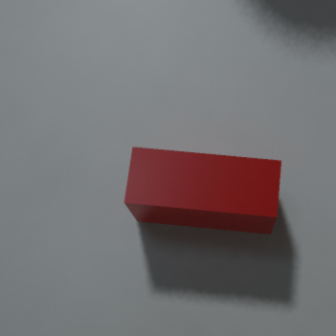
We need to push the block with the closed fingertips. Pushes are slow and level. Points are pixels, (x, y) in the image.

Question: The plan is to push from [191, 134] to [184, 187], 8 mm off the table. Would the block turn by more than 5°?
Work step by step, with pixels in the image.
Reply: In the image, it goes mostly down.
The center of mass is at [205, 192]. Projected to the push's height, it's at [205, 197].
The push's line passes left of the center of mass.
Pushing down, left of the center of mass, turns it counterclockwise.
Answer: Yes
